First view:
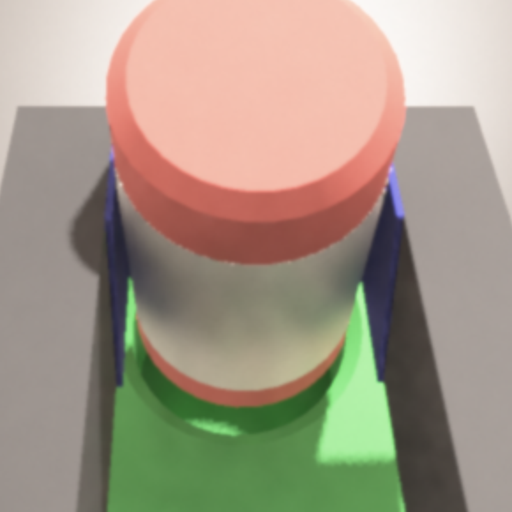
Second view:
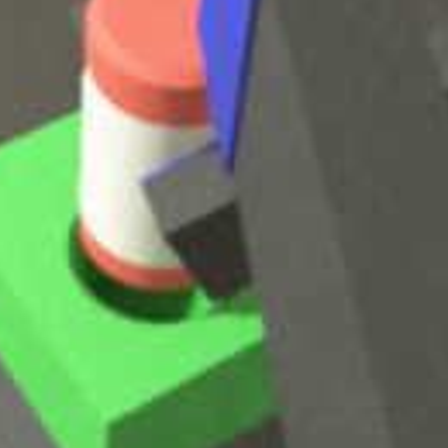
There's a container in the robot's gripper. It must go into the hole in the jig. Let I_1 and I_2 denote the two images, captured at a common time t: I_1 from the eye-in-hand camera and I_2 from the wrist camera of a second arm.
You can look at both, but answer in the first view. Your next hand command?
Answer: It's lined up and straight, so push it straight in.
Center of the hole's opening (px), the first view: (240, 325)
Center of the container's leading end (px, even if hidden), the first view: (243, 310)
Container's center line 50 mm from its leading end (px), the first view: (255, 107)
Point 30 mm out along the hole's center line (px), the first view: (246, 224)
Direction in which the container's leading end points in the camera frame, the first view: [-0.06, 0.46, 0.89]
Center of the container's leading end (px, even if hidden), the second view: (158, 230)
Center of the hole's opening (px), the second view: (158, 248)
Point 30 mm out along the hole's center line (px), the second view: (167, 140)
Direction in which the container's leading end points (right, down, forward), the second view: [-0.02, 0.73, 0.69]
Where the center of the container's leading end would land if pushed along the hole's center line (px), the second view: (157, 247)
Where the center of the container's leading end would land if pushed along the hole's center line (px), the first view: (242, 323)
